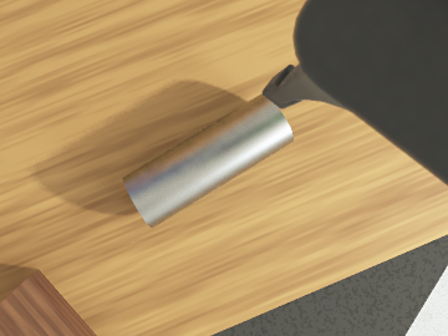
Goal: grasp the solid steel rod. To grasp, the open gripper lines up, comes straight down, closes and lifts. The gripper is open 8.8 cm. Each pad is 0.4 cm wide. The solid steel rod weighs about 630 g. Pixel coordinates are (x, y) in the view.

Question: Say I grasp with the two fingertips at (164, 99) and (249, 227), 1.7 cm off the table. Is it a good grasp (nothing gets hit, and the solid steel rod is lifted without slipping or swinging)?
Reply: Yes
